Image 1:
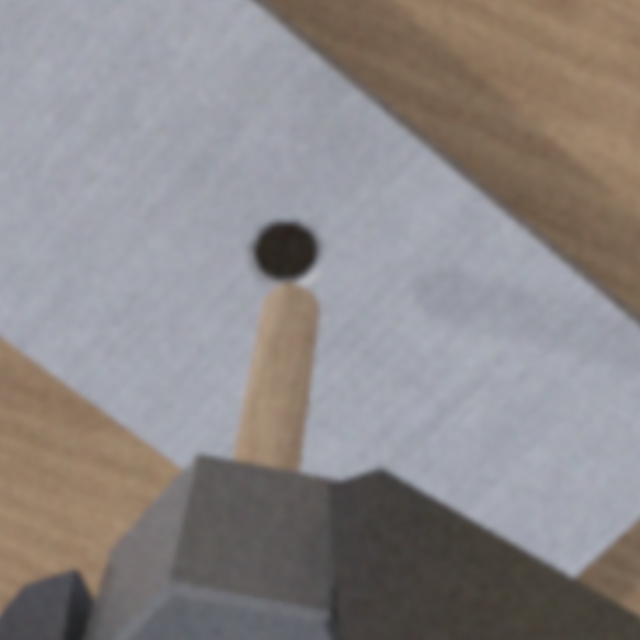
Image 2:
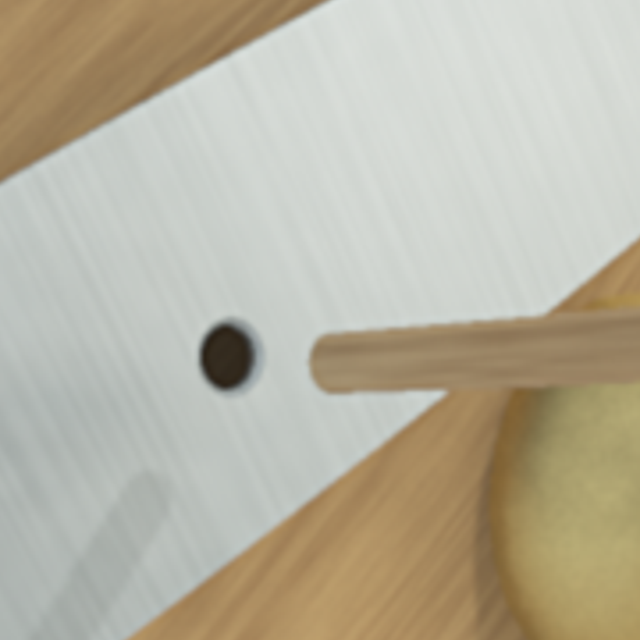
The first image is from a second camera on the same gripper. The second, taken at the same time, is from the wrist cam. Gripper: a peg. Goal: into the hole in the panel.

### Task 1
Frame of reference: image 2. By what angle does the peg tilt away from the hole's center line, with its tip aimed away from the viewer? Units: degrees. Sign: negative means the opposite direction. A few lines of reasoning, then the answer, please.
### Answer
Tip at [331, 363]
30 mm back along its center line: [623, 345]
If it were straight, that would be at [597, 367]
The difference has a component of 27.4 px away from the viewer
At about 9.84 px/mm, that's 27.4 / 9.84 = 2.8 mm
Its back end leans asin(2.8 / 30) = 5° that way, so its tip points toward the viewer
Answer: -5
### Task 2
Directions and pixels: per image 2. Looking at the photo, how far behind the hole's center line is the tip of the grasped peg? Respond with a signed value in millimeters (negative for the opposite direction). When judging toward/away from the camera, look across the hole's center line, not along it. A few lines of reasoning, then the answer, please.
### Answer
Image 2: tip at [331, 363], hole at [231, 357]
Image 1: tip at [290, 311], hole at [286, 255]
Let g be the gap along the axis, d the offset away from image 2's camera, and s the offset downward in image 2
s ≈ 0.4 mm
In image 2 it looks 8.3 mm out along the axis: 0.54 g + 0.84 d = 8.3
In image 1 it looks 4.8 mm out along the axis: 0.4 g - 0.88 d - 0.25 s = 4.8
Solving: g = 14.1 mm, d = 0.8 mm
Answer: 0.8
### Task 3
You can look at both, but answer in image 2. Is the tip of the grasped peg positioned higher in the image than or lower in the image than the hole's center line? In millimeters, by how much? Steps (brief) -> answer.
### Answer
Tip at [331, 363], hole at [231, 357]
Gap along the axis ≈ 14.1 mm
Pushed straight in, it lands at [238, 361]
Its miss has a component of 4.3 px toward the bottom of the picture
Scale that way ≈ 11.04 px/mm
Offset = 4.3 / 11.04 = 0.4 mm
Answer: lower, 0.4 mm
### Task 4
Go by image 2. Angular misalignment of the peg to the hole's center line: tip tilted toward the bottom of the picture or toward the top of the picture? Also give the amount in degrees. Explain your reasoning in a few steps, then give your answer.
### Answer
Tip at [331, 363]
30 mm back along its center line: [623, 345]
If it were straight, that would be at [597, 367]
The difference has a component of 22.4 px toward the top of the picture
At about 14.84 px/mm, that's 22.4 / 14.84 = 1.5 mm
Its back end leans asin(1.5 / 30) = 3° that way, so its tip points toward the bottom of the picture
Answer: down, 3°
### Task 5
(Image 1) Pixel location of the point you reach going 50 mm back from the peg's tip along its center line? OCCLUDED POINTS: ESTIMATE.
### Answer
[247, 584]
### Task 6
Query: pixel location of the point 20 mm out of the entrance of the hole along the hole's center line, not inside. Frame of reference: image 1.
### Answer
[290, 350]
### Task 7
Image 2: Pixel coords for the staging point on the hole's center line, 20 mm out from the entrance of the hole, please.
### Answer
[368, 359]
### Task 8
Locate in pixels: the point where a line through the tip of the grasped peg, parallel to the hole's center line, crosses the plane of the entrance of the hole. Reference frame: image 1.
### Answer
[287, 246]
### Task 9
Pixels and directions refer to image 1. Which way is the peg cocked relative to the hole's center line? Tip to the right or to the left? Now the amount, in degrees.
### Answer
right, 4°
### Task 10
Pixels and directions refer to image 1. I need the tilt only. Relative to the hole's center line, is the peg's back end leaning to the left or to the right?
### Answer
left
